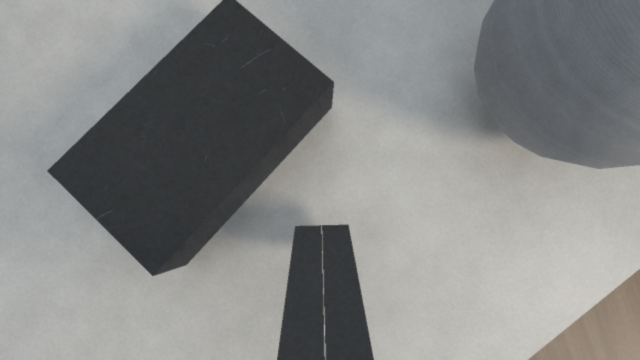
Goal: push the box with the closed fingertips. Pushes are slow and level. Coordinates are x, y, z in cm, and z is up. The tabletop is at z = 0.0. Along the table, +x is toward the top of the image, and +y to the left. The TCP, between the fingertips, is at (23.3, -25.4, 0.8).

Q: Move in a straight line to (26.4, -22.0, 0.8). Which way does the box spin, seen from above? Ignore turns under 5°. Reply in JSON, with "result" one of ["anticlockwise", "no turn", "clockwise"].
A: {"result": "no turn"}
